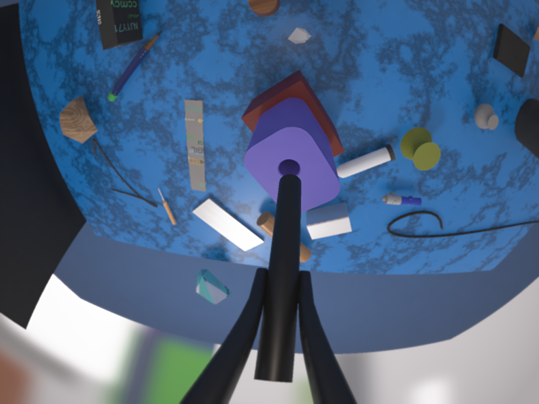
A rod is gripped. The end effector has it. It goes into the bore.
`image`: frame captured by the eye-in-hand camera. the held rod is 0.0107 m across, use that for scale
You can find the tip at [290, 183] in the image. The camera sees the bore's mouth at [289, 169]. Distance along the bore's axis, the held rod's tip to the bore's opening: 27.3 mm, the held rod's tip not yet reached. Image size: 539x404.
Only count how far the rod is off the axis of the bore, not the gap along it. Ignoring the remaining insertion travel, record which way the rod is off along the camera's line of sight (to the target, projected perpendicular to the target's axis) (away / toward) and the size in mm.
Toward, 10 mm
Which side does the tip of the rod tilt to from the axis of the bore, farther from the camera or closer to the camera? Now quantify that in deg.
3 deg closer
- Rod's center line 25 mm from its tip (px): [287, 222]
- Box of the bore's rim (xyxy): [278, 159, 299, 177]
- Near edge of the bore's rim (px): [289, 159]
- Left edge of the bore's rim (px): [278, 168]
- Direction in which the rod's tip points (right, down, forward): [0.10, -0.70, 0.71]
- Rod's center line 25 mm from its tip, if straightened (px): [288, 220]
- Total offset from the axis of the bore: 10 mm
